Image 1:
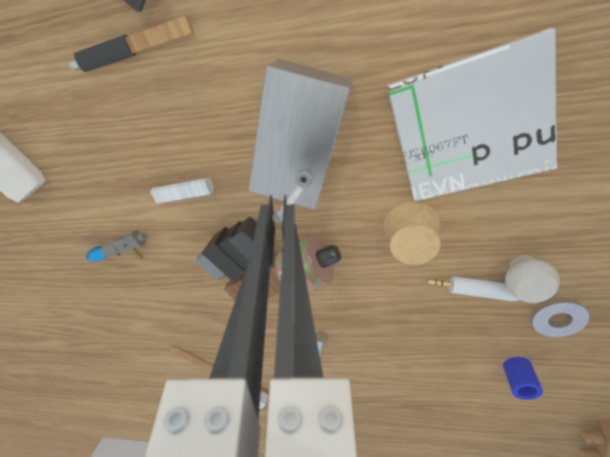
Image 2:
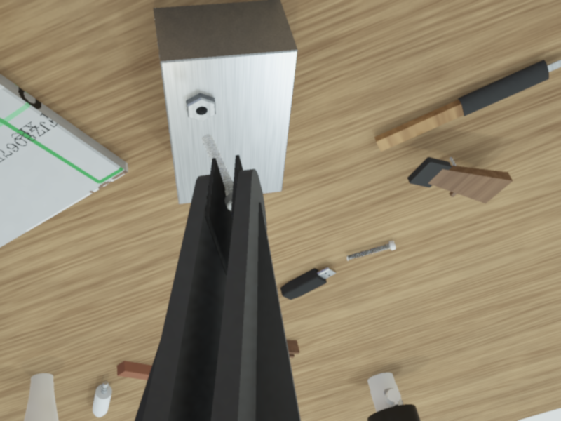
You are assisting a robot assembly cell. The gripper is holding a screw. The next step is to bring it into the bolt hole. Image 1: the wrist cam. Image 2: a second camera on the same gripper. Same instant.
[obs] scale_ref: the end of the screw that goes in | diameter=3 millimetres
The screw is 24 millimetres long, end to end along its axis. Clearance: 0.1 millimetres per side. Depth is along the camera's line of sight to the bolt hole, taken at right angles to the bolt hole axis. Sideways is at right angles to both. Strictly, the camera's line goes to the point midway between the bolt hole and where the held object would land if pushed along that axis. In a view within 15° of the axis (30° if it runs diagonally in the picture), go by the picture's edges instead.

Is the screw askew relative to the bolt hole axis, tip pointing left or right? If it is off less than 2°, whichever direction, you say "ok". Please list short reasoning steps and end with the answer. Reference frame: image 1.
Tip at [299, 189]
20 mm back along its center line: [281, 213]
If it were straight, that would be at [290, 212]
The difference has a component of 7.3 px left
At about 2.52 px/mm, that's 7.3 / 2.52 = 2.9 mm
Its tail end leans asin(2.9 / 20) = 8° that way, so its tip points right
=> right
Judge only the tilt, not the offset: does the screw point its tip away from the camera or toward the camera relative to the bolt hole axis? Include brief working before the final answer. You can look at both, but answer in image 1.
Tip at [299, 189]
20 mm back along its center line: [281, 213]
If it were straight, that would be at [290, 212]
The difference has a component of 4.5 px away from the camera
At about 2.11 px/mm, that's 4.5 / 2.11 = 2.1 mm
Its tail end leans asin(2.1 / 20) = 6° that way, so its tip points toward the camera
=> toward
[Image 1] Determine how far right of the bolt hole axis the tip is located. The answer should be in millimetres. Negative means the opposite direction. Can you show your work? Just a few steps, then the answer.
Tip at [299, 189], bolt hole at [303, 179]
Gap along the axis ≈ 10.3 mm
Pushed straight in, it lands at [303, 179]
Its miss has a component of 0.1 px left
Scale that way ≈ 2.14 px/mm
Offset = 0.1 / 2.14 = 0.0 mm
=> 0.0
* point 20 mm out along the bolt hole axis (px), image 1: [295, 199]
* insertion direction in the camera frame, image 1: [0.17, -0.54, 0.82]
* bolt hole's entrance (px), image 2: [201, 110]
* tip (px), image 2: [206, 138]
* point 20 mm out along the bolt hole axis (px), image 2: [212, 166]
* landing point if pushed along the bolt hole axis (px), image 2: [201, 110]
